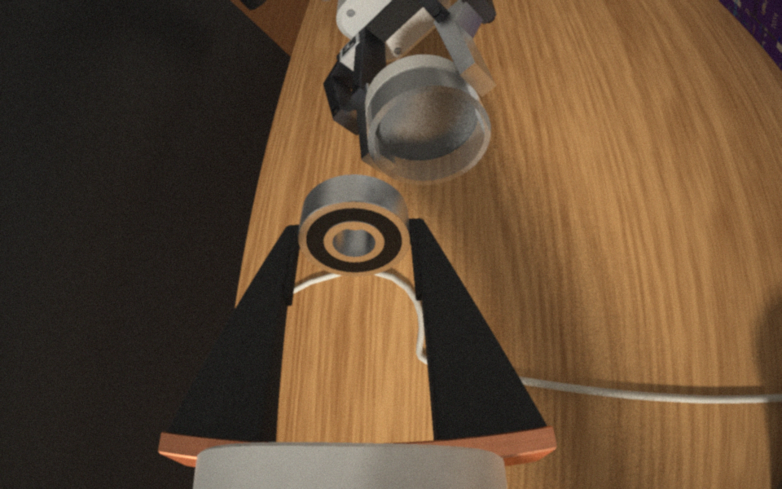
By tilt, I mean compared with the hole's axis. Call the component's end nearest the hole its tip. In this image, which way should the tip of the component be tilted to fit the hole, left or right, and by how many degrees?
Left, 2 degrees
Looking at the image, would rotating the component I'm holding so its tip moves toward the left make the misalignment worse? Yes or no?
No
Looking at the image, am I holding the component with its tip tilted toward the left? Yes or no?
No
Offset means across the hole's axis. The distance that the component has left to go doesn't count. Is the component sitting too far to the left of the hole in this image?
Yes
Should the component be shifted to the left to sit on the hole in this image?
No
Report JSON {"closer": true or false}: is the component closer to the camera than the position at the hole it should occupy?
{"closer": false}
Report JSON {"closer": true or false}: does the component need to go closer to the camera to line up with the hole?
{"closer": true}
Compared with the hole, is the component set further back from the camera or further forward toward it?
Further back
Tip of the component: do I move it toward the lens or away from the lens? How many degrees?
Toward the lens, 3°
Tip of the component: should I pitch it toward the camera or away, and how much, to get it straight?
Toward, 3°
